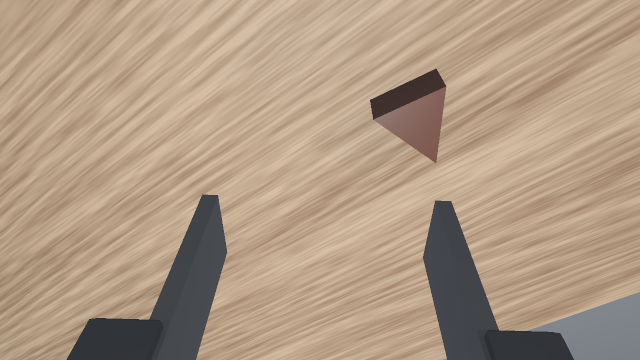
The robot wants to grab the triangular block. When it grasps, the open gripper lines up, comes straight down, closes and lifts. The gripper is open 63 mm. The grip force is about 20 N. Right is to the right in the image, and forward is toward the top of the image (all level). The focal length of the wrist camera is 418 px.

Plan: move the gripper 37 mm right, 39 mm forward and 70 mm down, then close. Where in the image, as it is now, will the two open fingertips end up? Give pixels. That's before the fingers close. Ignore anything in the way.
[344, 29] and [506, 32]

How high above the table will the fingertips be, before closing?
13 mm

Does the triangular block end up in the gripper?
No

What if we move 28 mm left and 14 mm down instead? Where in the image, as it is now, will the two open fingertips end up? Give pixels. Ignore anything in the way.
[149, 194] and [336, 199]

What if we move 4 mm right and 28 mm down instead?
[251, 171] and [425, 175]

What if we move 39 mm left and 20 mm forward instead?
[78, 167] and [299, 173]
